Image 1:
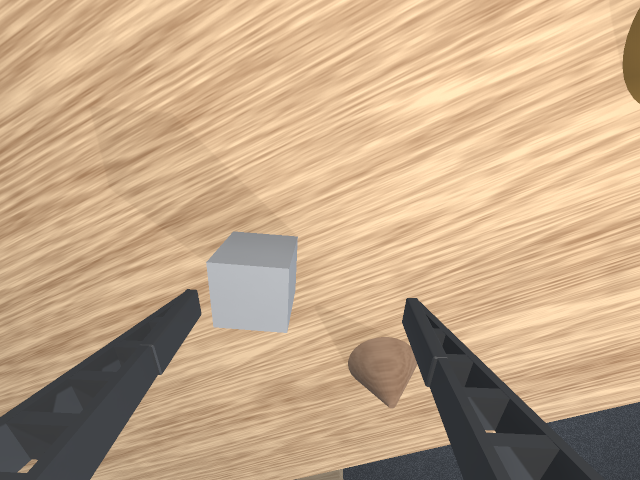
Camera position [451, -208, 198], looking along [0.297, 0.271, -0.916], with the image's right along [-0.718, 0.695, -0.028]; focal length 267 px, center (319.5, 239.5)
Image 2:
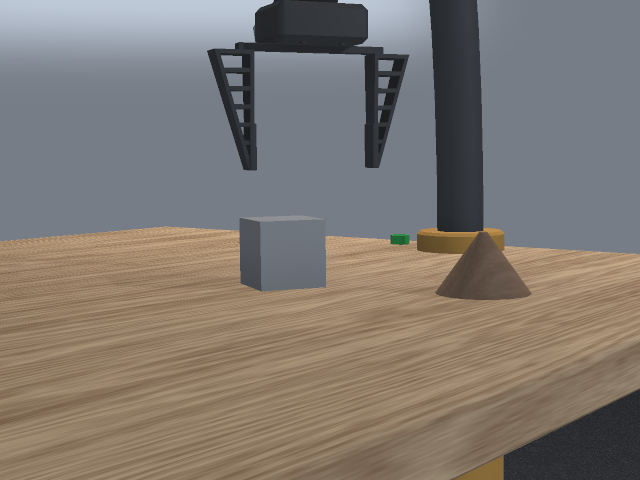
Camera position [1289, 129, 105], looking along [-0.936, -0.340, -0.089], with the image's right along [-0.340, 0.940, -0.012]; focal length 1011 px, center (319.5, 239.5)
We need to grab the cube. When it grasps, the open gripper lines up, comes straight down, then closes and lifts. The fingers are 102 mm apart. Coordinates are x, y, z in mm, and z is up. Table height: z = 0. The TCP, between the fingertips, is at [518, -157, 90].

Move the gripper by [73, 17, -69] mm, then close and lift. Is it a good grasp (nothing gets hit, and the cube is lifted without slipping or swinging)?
No
